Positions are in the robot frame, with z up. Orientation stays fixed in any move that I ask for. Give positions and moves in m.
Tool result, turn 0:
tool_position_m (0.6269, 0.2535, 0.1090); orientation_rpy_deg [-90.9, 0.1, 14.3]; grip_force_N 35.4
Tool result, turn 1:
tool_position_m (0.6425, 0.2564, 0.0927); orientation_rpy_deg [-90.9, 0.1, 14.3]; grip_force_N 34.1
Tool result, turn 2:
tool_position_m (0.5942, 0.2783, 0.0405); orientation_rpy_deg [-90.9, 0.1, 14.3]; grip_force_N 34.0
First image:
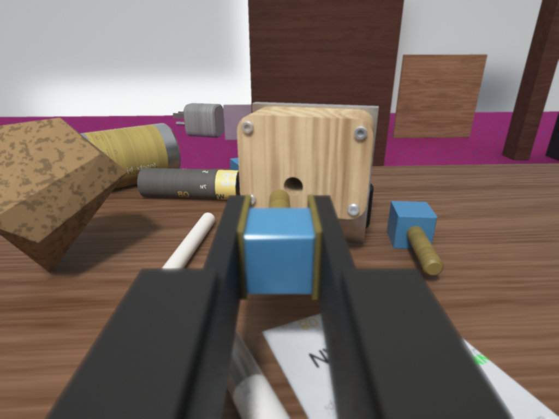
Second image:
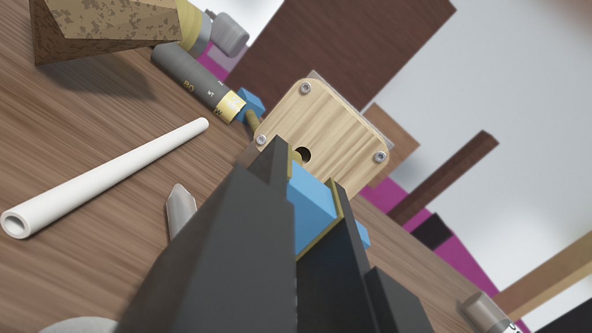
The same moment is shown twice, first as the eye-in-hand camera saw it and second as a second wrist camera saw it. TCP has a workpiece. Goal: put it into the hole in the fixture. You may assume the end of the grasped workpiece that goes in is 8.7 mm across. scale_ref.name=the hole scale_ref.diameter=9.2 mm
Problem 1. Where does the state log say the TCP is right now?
(0.5942, 0.2783, 0.0405)
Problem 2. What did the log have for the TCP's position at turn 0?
(0.6269, 0.2535, 0.1090)
